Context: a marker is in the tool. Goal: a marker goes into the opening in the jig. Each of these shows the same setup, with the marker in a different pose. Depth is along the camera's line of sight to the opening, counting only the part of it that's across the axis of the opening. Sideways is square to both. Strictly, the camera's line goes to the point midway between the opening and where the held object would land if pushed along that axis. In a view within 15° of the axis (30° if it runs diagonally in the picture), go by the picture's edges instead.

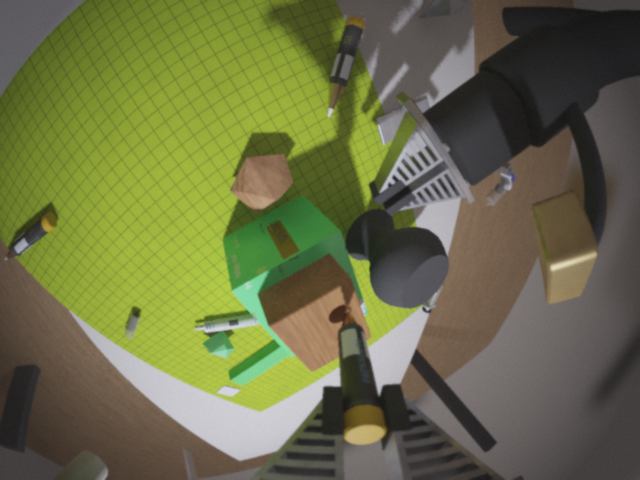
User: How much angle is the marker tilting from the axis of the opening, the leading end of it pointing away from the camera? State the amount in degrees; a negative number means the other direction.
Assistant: 28

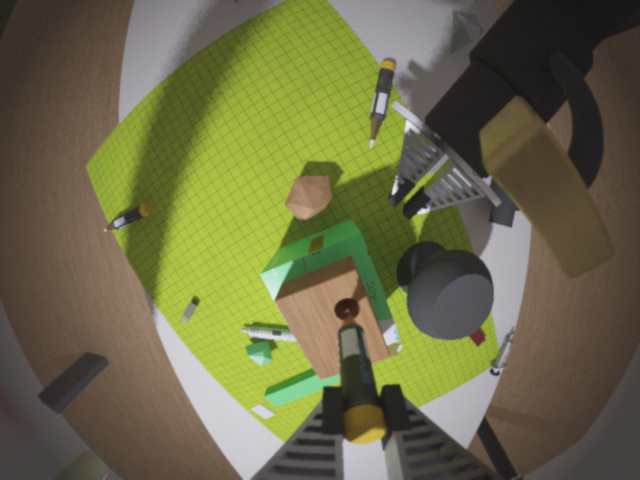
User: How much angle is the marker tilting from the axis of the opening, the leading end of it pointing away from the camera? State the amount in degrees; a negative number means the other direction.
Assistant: 0

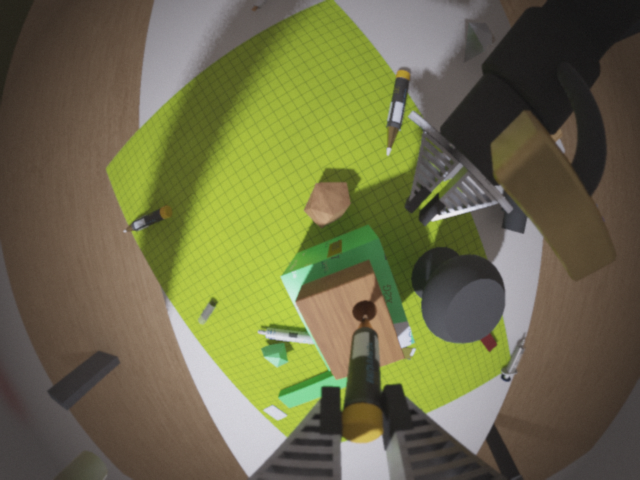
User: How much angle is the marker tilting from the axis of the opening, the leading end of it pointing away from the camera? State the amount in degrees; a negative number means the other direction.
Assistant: 3

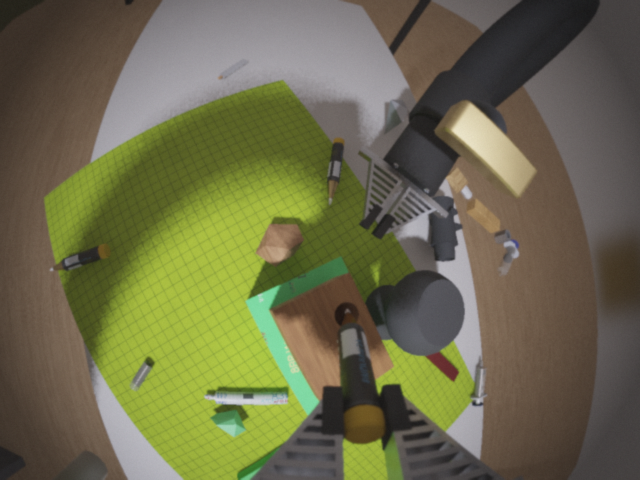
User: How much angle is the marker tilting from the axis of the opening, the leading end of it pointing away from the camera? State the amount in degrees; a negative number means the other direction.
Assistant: 15

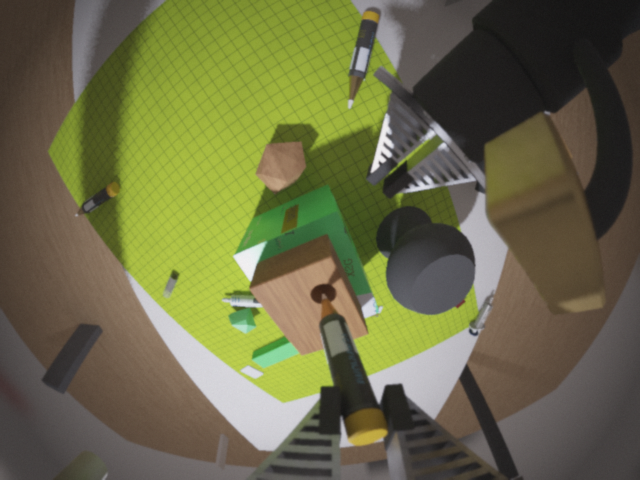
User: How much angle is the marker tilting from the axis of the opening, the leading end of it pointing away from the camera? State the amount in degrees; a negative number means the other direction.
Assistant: 4

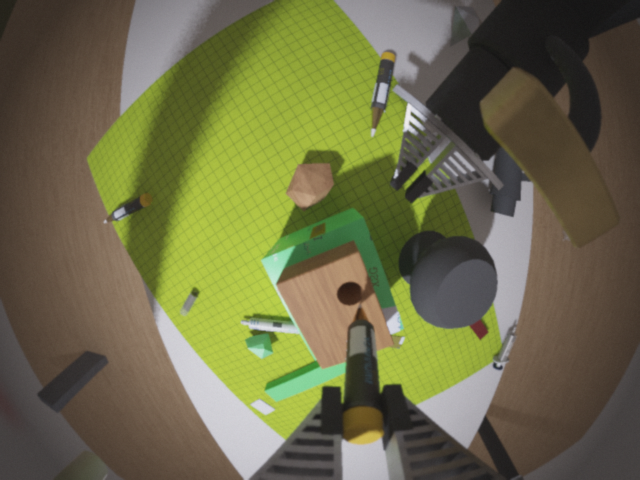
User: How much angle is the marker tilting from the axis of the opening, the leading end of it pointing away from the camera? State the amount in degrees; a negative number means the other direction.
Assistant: -1

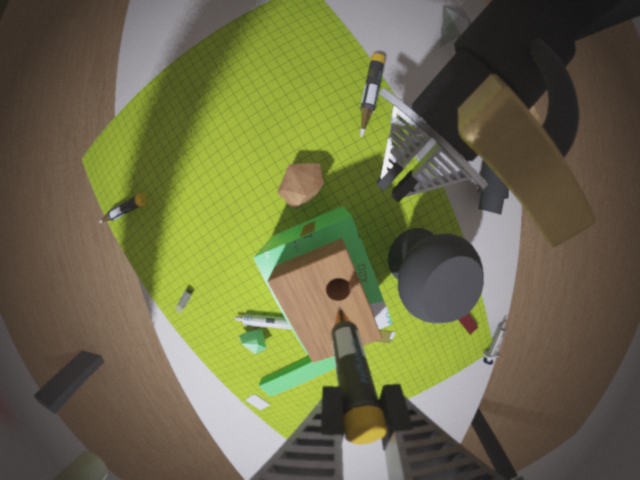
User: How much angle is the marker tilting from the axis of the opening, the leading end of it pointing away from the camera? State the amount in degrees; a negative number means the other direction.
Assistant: -1

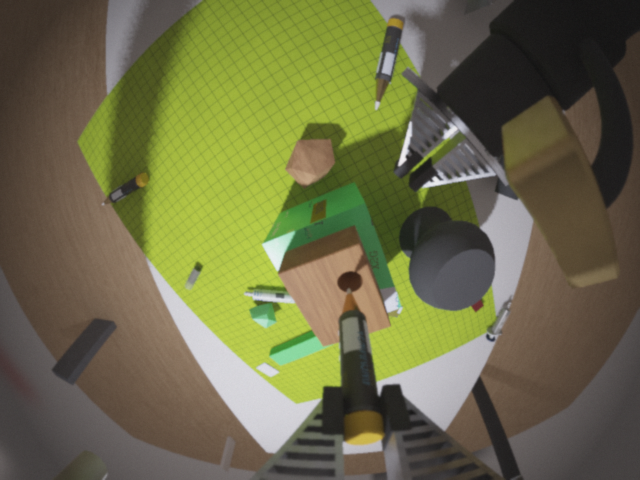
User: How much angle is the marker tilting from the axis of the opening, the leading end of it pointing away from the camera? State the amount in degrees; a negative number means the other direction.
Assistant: 0
